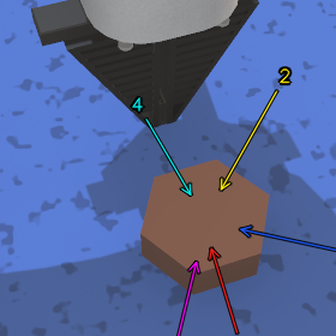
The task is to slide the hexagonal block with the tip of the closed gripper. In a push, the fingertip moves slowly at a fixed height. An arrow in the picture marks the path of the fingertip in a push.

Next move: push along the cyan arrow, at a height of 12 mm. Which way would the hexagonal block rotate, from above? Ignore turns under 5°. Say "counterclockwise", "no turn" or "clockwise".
no turn
